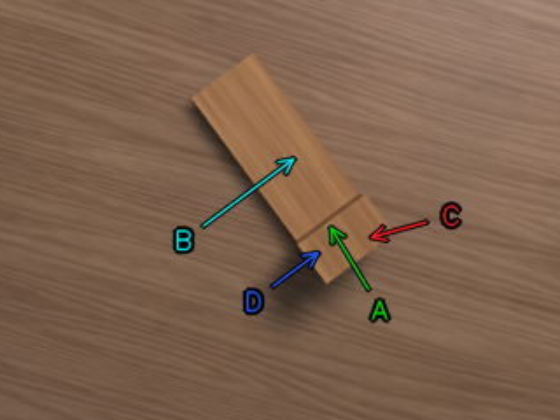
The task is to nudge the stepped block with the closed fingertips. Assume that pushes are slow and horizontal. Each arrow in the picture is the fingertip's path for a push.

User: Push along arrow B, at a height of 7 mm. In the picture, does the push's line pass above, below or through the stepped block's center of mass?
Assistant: Above it

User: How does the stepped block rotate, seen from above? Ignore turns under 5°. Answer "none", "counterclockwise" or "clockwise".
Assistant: clockwise
